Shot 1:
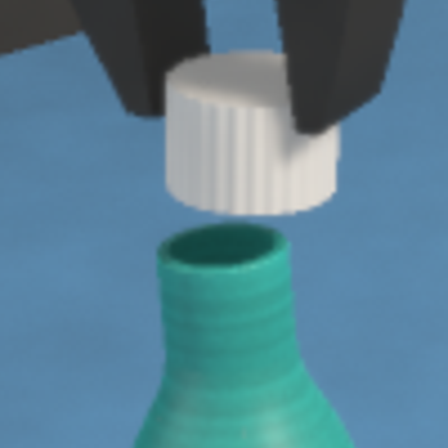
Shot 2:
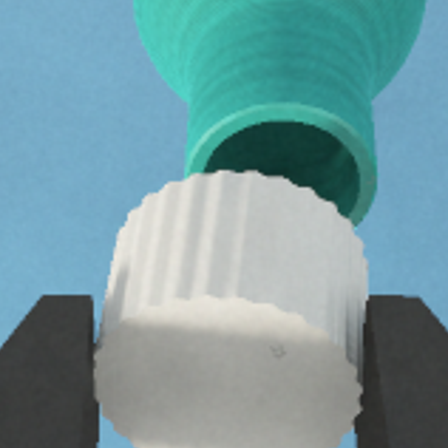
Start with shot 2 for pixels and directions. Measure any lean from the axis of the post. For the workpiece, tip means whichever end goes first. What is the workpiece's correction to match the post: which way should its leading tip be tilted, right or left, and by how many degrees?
Left, 4 degrees

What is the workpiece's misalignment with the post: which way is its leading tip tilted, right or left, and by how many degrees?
Right, 4 degrees

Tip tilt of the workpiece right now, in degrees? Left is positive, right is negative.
-4°

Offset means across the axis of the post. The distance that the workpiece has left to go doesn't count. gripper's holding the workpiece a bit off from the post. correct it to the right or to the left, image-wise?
to the right

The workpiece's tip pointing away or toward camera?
toward

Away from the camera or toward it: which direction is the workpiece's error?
Away from the camera.

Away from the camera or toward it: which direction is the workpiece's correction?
Toward the camera.

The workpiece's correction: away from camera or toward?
Toward the camera.
